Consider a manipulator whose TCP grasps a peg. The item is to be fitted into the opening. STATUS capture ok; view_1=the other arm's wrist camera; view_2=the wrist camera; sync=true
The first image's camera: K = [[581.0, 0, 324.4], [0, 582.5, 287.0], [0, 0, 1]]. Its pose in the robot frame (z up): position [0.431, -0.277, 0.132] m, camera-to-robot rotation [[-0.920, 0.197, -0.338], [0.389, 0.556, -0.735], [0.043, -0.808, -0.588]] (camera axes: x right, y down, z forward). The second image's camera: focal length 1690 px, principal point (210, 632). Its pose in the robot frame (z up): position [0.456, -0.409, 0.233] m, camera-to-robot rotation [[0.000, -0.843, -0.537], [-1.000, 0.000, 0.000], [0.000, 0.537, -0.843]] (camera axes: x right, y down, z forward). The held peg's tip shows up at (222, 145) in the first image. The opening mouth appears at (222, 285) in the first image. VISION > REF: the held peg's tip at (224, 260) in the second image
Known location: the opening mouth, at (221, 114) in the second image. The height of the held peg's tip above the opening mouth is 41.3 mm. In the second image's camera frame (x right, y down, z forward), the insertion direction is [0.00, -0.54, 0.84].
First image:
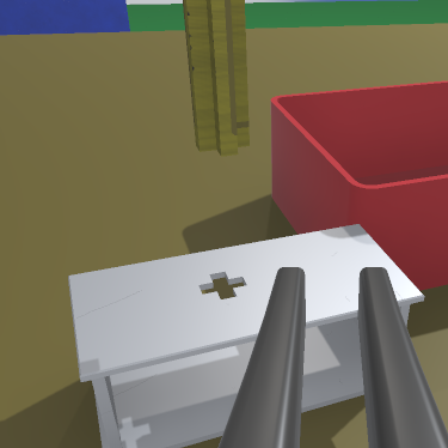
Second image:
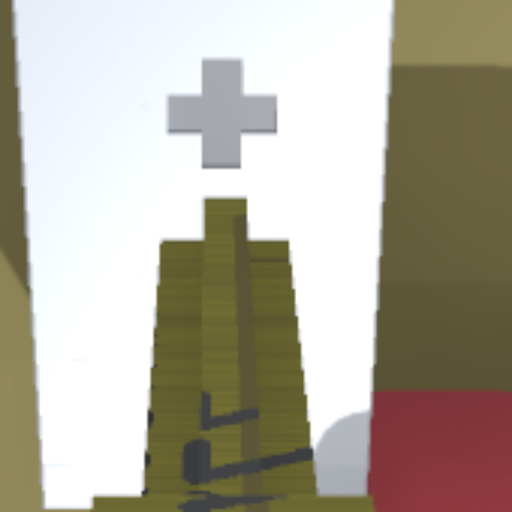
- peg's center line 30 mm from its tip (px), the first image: (214, 12)
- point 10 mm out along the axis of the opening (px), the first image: (220, 255)
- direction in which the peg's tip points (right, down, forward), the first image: [-0.04, 0.81, 0.59]
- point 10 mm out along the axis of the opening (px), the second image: (222, 139)
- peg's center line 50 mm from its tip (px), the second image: (229, 503)
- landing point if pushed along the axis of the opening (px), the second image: (222, 136)
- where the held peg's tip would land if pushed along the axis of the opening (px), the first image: (231, 283)
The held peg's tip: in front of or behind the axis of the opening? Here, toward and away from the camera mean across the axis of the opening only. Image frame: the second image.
behind
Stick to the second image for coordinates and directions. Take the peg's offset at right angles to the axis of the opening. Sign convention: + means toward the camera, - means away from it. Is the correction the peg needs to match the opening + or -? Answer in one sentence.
The correction is +.
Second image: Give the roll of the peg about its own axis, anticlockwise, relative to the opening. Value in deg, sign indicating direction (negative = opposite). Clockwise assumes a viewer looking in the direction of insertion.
0
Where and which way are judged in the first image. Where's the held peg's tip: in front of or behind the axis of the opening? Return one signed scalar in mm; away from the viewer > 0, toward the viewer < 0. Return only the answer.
+1
